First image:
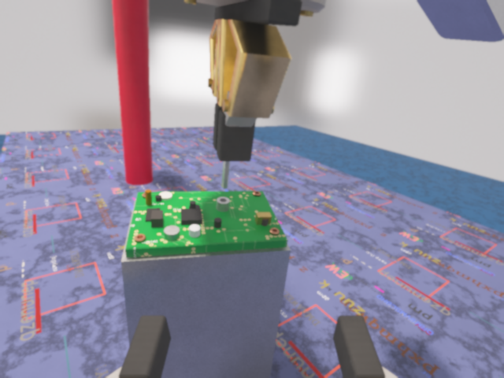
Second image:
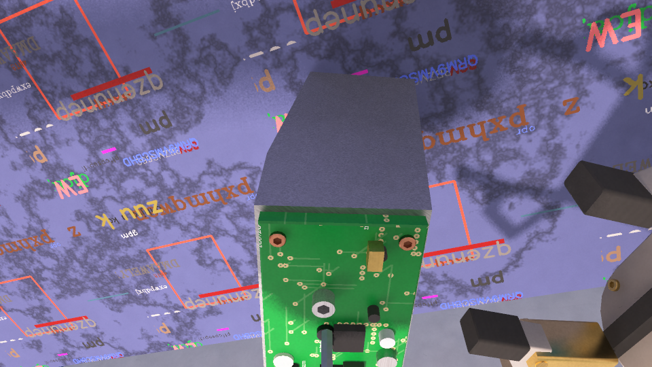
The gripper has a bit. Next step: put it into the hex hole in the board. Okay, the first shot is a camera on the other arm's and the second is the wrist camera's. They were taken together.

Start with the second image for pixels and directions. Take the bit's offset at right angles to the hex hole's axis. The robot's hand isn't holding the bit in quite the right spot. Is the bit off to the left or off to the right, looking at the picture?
It's off to the right.
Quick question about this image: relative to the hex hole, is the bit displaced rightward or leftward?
It's displaced rightward.
